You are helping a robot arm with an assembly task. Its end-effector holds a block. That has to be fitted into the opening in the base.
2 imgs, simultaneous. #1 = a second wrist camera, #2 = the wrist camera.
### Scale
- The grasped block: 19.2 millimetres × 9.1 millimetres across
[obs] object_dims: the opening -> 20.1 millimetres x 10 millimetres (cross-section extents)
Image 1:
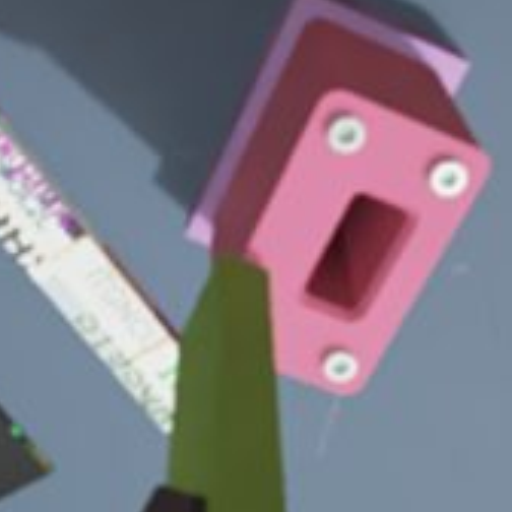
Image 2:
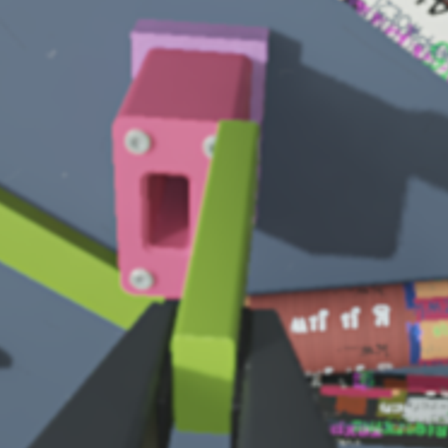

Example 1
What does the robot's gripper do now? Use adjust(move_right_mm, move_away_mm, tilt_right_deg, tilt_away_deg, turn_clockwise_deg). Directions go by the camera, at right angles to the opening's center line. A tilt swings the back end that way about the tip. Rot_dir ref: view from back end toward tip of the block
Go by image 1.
adjust(22.0, -6.0, 0, 0, 1)
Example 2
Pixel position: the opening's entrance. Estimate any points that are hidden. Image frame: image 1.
(355, 256)
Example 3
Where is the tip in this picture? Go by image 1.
(223, 308)
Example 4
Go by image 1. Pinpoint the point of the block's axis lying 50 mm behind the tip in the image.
(220, 510)
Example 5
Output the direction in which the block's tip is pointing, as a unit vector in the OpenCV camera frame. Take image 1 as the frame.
[0.00, -0.46, 0.89]
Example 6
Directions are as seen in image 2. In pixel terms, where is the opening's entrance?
(168, 215)
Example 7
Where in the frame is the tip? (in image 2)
(238, 160)
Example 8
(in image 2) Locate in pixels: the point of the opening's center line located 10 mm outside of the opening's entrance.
(162, 237)
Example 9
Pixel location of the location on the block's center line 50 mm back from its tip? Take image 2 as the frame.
(218, 290)
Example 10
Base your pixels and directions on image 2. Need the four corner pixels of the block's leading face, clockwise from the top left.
(218, 119), (260, 121), (256, 200), (217, 197)
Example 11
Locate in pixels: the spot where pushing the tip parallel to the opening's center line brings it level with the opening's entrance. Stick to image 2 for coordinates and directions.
(238, 157)
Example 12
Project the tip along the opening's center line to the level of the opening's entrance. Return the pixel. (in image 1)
(223, 303)
